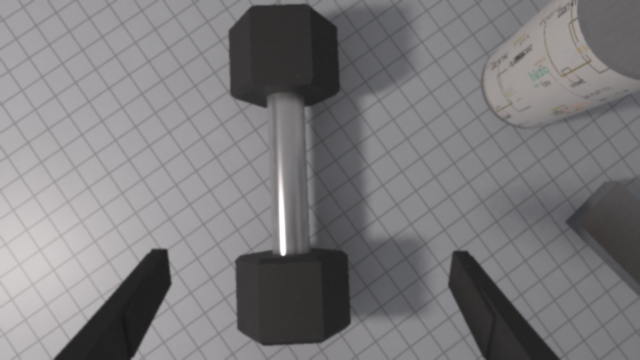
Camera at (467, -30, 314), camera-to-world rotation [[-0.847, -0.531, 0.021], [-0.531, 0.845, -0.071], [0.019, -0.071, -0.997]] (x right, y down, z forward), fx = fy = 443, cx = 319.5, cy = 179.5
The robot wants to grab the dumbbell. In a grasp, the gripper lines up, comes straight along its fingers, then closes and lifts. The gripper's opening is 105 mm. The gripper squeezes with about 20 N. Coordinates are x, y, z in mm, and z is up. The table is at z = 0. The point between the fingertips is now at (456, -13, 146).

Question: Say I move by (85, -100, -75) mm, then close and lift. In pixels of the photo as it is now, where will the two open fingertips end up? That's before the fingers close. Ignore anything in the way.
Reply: (185, 16) and (371, 20)

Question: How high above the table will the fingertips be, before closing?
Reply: 70 mm

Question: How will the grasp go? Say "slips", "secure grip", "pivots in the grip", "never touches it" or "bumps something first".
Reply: never touches it

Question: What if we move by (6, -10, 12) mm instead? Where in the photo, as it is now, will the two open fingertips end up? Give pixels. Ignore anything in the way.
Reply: (160, 235) and (459, 238)

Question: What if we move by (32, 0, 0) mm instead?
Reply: (97, 220) and (376, 222)

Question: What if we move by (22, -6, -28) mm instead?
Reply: (155, 221) and (394, 223)

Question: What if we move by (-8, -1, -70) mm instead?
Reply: (225, 256) and (422, 258)
